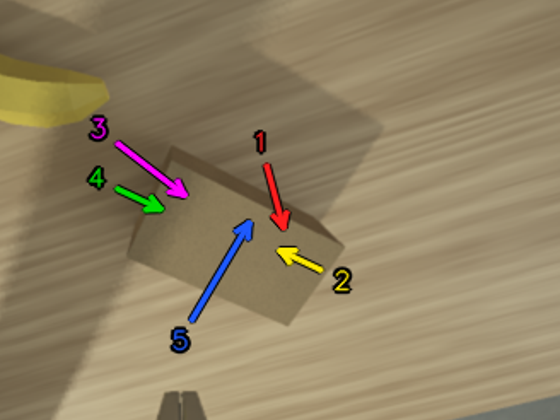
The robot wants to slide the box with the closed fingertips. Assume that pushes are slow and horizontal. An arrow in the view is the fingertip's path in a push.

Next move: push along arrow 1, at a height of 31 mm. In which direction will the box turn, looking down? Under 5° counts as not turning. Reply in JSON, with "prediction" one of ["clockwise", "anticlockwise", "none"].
{"prediction": "clockwise"}
